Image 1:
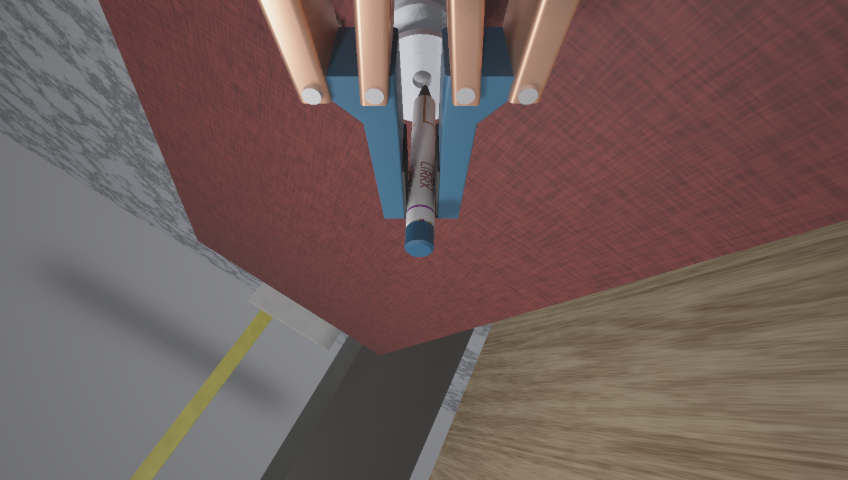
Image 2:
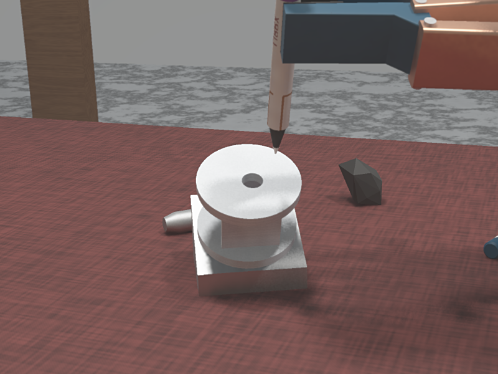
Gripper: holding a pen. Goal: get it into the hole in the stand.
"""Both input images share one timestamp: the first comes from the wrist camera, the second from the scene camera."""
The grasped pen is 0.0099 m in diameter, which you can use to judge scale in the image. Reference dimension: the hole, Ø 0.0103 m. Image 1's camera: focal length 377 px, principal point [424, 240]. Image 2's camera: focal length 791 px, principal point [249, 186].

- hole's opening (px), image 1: [422, 79]
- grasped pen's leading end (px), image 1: [425, 82]
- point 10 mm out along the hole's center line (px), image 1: [422, 91]
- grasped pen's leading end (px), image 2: [275, 153]
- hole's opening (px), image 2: [252, 180]
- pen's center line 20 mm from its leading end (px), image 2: [278, 118]
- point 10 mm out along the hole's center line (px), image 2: [253, 165]
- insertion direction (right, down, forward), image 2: [-0.03, 0.70, 0.71]
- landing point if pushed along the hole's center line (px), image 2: [273, 181]
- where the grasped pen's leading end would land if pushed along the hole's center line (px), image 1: [423, 61]

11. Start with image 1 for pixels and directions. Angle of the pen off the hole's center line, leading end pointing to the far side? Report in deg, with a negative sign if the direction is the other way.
0.9

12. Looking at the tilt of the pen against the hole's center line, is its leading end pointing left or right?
right

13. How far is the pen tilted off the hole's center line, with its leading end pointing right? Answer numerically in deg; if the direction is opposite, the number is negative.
3.5

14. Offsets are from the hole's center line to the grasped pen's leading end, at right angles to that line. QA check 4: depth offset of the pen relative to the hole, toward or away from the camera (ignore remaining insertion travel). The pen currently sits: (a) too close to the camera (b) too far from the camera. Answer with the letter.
a

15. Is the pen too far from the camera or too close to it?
Too close to the camera, by 9.9 mm.
